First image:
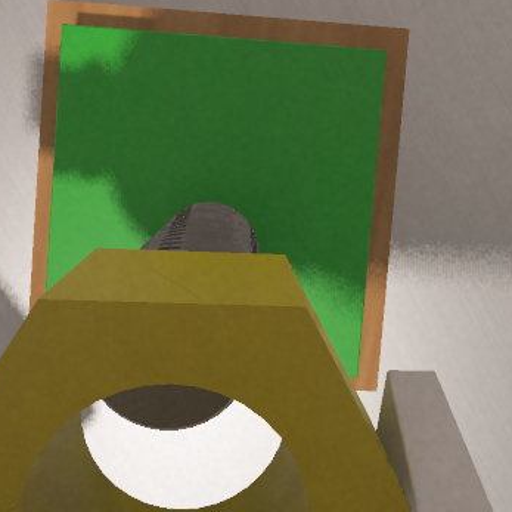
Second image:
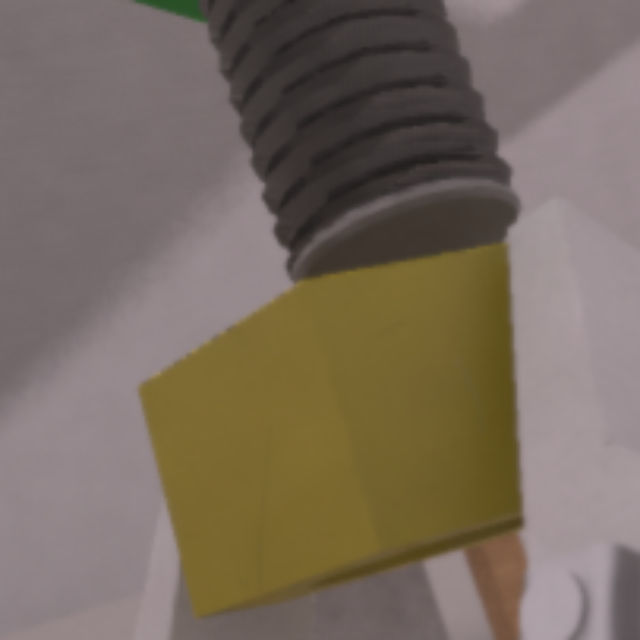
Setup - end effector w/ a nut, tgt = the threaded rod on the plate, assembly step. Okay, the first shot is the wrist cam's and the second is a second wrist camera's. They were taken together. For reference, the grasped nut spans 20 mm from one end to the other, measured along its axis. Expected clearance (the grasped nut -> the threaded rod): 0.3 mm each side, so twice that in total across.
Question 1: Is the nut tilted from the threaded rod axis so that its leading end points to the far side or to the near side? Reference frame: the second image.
near side
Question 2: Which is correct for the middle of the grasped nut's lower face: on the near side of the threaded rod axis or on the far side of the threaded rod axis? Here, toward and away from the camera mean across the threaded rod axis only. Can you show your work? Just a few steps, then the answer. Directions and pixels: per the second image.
The second image: leading end at (376, 335), threaded rod at (410, 254)
The first image: leading end at (185, 409), threaded rod at (167, 347)
Let g be the gap along the axis, d the offset away from the second image's camera, and s the offset to the right in the second image
s ≈ -5.6 mm
In the second image it looks 5.9 mm out along the axis: 0.94 g + 0.34 d + 0.01 s = 5.9
In the first image it looks 5.6 mm out along the axis: 0.39 g - 0.88 d - 0.27 s = 5.6
Solving: g = 6.9 mm, d = -1.6 mm
Answer: near side
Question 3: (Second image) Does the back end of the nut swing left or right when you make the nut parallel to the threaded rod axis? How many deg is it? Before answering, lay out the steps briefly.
Leading end at (376, 335)
20 mm back along its center line: (439, 543)
If it were straight, that would be at (447, 539)
The difference has a component of 8.8 px left
At about 11.26 px/mm, that's 8.8 / 11.26 = 0.8 mm
Its back end leans asin(0.8 / 20) = 2° that way, so its leading end points right
Answer: 2 degrees right
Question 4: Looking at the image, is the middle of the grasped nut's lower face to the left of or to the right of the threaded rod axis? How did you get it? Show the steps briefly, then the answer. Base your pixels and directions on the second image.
Leading end at (376, 335), threaded rod at (410, 254)
Gap along the axis ≈ 6.9 mm
Pushed straight on, it lands at (353, 269)
Its miss has a component of 59.2 px left
Scale that way ≈ 10.49 px/mm
Offset = 59.2 / 10.49 = 5.6 mm
Answer: left
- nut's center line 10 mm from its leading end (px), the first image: (177, 456)
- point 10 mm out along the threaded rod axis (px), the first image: (152, 381)
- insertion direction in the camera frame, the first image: [-0.01, -0.05, 1.00]
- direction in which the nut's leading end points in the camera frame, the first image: [-0.06, -0.05, 1.00]
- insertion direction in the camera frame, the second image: [-0.32, -0.92, 0.24]
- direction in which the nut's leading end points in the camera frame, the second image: [-0.29, -0.93, 0.21]
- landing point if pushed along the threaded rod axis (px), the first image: (192, 384)
